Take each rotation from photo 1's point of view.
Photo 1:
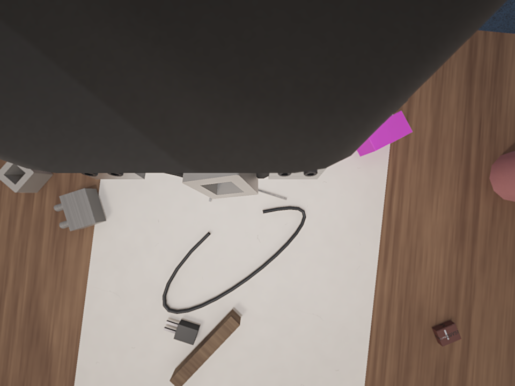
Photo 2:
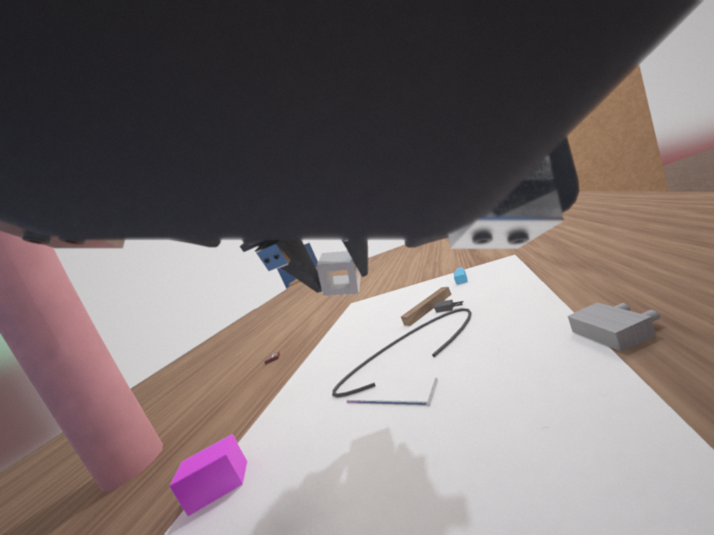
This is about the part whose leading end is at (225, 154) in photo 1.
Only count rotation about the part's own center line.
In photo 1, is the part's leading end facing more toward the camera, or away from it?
away
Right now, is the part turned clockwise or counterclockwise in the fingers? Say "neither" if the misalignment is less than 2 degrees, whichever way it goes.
counterclockwise
